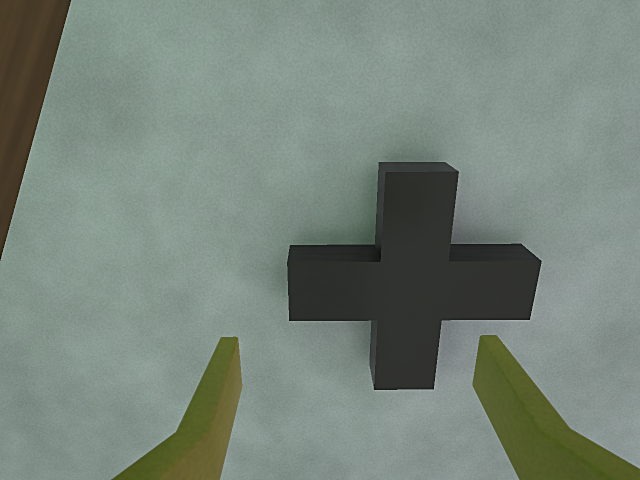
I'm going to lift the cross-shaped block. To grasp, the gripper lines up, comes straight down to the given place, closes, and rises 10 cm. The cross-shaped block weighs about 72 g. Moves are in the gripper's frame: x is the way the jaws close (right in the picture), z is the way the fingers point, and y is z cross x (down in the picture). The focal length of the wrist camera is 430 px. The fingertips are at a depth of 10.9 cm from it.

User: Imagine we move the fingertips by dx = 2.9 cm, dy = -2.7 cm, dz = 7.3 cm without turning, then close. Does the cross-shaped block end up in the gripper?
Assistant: Yes

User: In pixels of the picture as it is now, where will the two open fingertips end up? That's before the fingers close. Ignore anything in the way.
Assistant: (341, 186) and (495, 185)

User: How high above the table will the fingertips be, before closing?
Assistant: 0.6 cm

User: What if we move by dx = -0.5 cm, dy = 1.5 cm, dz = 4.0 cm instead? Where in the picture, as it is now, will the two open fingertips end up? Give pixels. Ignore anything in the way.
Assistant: (248, 328) and (417, 327)
